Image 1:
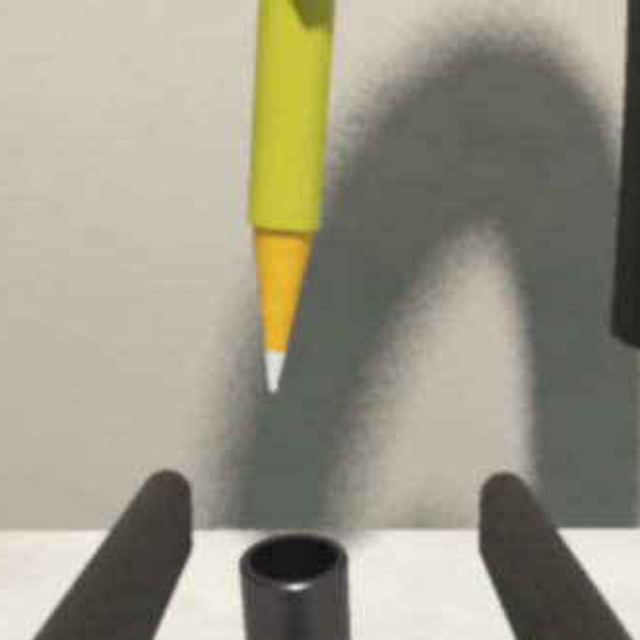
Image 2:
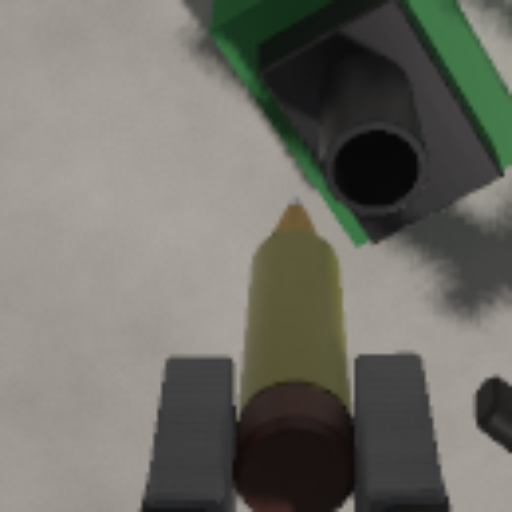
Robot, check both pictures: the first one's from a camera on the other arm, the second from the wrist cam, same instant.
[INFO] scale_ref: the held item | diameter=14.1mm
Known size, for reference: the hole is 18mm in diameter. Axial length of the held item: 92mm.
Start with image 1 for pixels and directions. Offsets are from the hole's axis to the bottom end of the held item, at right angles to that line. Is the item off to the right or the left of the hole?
It's off to the left.

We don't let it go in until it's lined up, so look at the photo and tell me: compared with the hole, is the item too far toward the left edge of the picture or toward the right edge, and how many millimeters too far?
Toward the left edge, 2.1 mm

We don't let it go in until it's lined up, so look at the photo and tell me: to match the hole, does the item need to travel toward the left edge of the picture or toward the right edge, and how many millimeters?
Toward the right edge, 2.1 mm

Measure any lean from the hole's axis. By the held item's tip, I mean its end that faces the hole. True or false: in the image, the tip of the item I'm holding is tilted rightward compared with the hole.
False

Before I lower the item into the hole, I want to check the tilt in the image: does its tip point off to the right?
No

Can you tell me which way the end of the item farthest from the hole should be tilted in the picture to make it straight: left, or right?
Left

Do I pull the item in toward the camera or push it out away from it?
Pull it in toward the camera, 18.7 mm.

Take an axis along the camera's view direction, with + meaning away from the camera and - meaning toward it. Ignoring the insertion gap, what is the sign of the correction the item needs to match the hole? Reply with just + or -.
-

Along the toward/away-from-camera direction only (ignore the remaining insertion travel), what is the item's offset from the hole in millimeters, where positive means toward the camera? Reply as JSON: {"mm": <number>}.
{"mm": -18.7}

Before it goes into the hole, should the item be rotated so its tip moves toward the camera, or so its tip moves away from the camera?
It should be rotated so its tip moves away from the camera.
